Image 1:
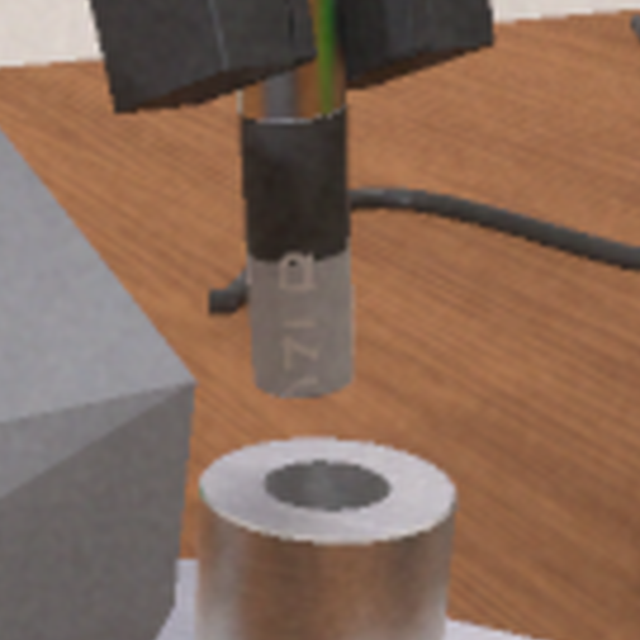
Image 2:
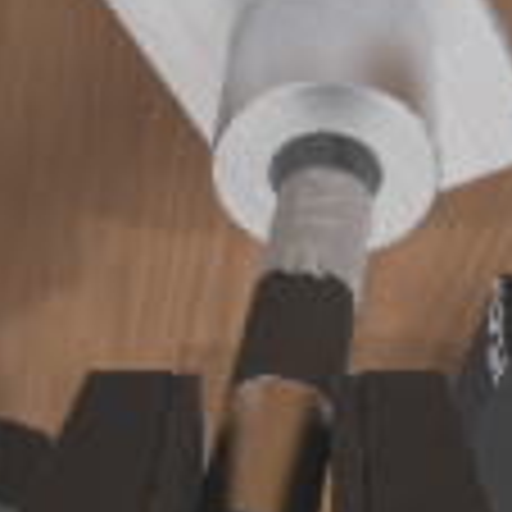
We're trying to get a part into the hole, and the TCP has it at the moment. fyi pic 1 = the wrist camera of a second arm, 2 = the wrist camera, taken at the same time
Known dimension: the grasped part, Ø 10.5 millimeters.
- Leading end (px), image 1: [303, 380]
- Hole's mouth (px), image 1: [326, 485]
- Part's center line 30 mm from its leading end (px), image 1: [291, 97]
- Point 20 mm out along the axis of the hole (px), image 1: [337, 302]
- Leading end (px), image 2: [326, 202]
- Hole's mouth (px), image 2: [325, 176]
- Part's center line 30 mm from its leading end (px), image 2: [278, 423]
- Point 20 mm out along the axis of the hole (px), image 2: [318, 303]
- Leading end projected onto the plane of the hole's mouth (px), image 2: [329, 141]
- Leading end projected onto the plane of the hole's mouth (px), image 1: [298, 468]
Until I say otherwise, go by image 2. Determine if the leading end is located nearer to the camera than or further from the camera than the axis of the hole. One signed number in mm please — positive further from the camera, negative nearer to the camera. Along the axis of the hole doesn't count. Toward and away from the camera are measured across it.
-5
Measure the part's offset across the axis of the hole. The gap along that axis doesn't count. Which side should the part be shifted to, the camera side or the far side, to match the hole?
The far side, 5 mm.
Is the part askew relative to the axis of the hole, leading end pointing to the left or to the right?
Right
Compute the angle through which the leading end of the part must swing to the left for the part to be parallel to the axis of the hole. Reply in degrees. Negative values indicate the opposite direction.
+6.4
